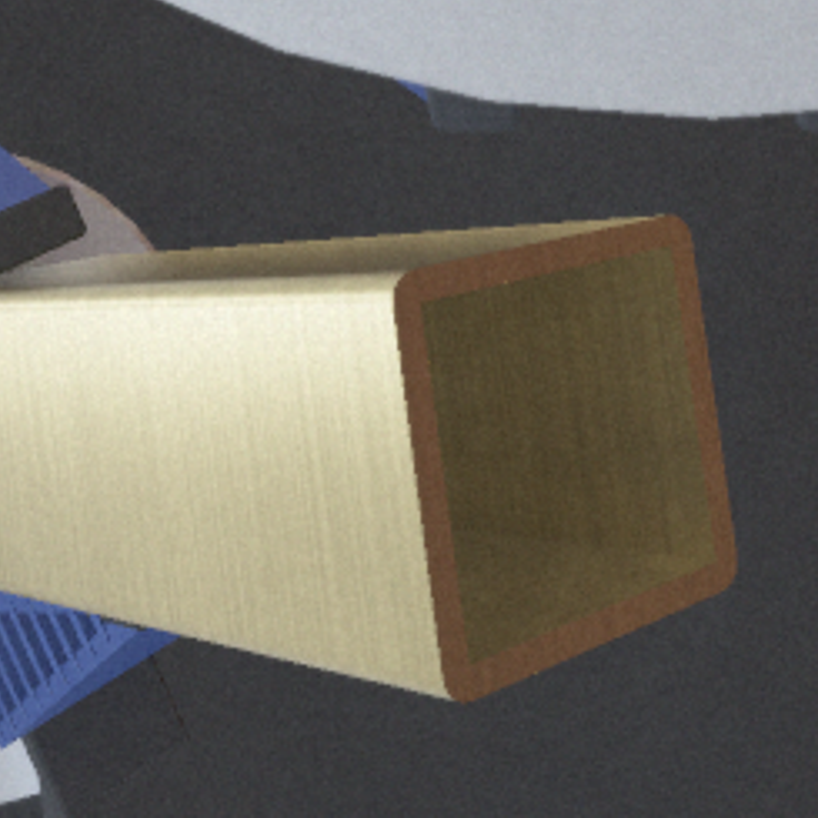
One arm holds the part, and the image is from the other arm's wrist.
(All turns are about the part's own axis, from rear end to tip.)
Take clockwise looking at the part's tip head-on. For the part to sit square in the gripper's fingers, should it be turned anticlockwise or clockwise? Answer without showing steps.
anticlockwise

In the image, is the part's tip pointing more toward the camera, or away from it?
toward
